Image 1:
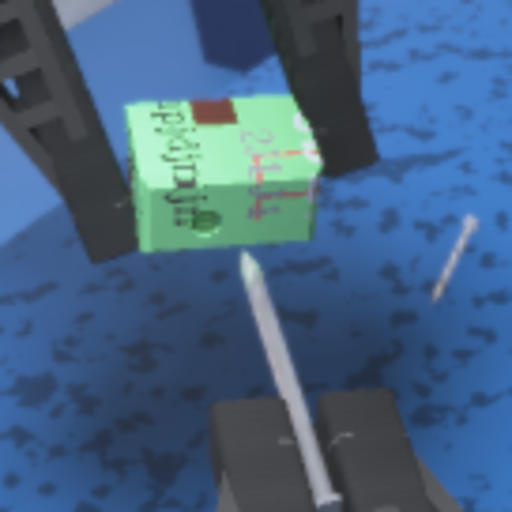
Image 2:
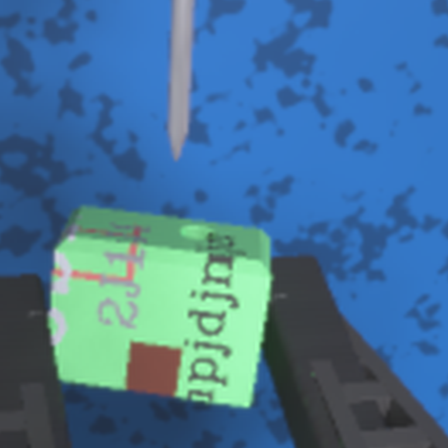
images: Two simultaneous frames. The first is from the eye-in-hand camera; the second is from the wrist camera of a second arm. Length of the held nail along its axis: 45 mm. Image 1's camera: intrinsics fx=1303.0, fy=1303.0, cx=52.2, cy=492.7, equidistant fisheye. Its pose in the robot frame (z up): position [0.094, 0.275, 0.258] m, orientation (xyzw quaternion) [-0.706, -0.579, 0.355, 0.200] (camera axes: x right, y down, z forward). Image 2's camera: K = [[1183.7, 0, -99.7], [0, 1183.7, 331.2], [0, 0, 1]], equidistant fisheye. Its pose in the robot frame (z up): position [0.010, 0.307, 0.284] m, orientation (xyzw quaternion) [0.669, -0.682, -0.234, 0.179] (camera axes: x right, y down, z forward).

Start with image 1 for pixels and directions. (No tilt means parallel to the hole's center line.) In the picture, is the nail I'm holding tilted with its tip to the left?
Yes
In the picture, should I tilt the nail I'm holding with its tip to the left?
No
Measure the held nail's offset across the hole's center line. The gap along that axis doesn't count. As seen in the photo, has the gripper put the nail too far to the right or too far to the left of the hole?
It has put it too far to the right.
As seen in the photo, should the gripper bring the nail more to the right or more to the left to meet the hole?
It should bring it more to the left.
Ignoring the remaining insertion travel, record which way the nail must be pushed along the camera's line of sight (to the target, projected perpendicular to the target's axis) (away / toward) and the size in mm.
Away, 1.9 mm
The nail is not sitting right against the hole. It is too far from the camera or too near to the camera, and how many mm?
Too near to the camera, by 1.9 mm.
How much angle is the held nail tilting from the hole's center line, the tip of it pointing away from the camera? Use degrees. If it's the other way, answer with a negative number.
+0.6
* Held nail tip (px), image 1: (243, 251)
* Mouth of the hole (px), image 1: (205, 223)
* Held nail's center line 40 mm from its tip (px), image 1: (318, 481)
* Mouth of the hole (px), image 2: (198, 232)
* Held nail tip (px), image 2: (175, 160)
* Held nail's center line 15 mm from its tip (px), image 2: (181, 33)
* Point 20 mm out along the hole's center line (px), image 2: (216, 71)
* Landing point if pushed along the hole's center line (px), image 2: (167, 236)
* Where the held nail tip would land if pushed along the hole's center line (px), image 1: (232, 206)
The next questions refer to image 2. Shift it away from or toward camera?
Away
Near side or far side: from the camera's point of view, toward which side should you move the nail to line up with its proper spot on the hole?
Far side
